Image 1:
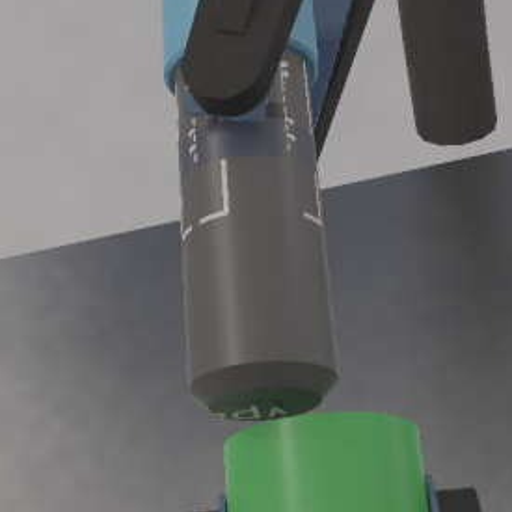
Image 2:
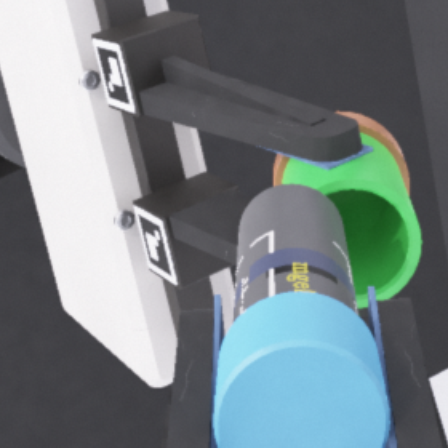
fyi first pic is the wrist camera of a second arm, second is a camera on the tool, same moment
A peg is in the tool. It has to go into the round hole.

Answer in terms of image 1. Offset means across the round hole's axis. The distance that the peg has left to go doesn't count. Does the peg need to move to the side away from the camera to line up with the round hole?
Yes
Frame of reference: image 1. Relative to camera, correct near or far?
Far
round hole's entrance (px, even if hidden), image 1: [321, 440]
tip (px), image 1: [265, 404]
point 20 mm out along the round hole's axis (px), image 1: [305, 272]
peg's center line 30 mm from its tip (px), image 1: [247, 152]
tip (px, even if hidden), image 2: [290, 228]
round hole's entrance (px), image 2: [352, 244]
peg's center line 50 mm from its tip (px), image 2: [301, 412]
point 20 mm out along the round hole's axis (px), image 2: [364, 304]
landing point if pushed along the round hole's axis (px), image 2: [290, 223]
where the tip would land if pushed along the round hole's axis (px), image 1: [266, 423]
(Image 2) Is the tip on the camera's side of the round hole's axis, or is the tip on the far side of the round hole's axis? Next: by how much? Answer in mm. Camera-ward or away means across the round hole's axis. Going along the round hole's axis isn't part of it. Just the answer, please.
camera's side, 5 mm
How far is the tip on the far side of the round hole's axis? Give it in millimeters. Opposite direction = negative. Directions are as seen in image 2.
-5
